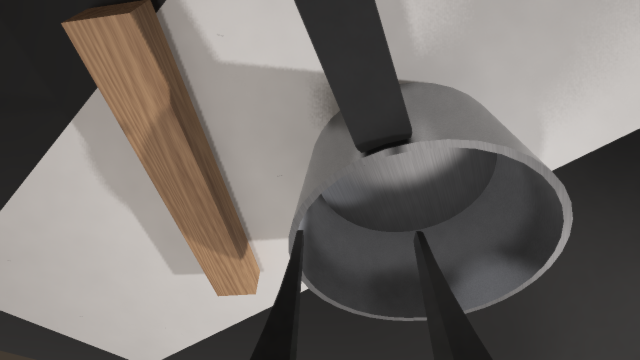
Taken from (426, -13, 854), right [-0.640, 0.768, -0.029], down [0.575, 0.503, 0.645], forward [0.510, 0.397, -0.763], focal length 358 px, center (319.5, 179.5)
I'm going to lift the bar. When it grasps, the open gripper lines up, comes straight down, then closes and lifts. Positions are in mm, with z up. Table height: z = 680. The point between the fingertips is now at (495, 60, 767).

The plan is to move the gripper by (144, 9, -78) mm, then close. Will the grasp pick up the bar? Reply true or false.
true
